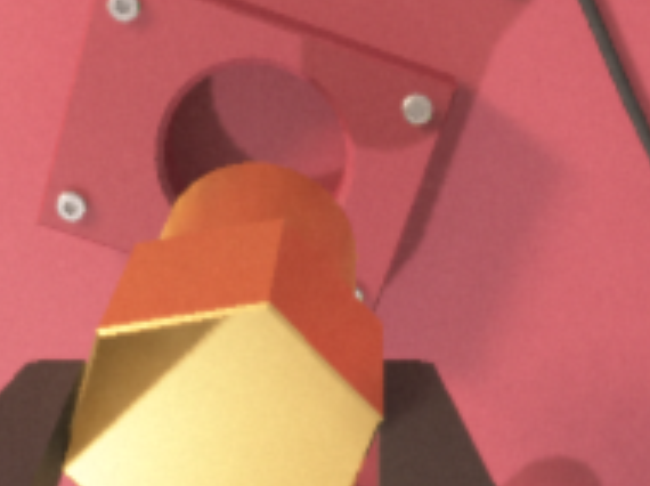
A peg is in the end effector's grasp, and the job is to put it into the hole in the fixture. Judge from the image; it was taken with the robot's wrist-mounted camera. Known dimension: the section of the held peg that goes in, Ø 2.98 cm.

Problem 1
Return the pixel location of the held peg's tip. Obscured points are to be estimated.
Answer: [260, 250]
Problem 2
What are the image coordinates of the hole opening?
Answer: [254, 159]
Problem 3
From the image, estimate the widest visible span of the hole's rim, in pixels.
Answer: 187
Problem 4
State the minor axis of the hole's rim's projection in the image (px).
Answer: 179
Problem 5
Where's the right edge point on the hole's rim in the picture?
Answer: [346, 159]
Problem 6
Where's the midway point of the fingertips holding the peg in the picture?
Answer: [232, 372]
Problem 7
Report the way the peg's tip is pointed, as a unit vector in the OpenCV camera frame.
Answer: [0.02, -0.49, 0.87]
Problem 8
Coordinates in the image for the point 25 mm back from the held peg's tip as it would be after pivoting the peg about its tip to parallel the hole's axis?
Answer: [245, 303]
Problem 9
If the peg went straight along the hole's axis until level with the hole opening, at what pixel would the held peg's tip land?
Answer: [273, 207]
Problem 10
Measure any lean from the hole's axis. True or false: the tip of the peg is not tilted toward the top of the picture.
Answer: False
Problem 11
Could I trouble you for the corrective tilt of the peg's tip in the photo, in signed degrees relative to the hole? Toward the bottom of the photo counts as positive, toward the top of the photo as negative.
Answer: +7°
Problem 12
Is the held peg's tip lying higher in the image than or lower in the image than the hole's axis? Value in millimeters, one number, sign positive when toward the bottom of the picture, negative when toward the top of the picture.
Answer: 8.4
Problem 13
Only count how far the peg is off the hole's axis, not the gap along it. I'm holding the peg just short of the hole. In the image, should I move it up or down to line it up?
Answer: up
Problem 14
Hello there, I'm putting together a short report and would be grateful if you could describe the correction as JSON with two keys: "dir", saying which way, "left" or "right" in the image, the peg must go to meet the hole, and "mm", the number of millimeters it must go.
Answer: {"dir": "left", "mm": 3.0}
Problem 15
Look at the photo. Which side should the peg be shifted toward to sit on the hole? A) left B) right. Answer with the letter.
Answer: A
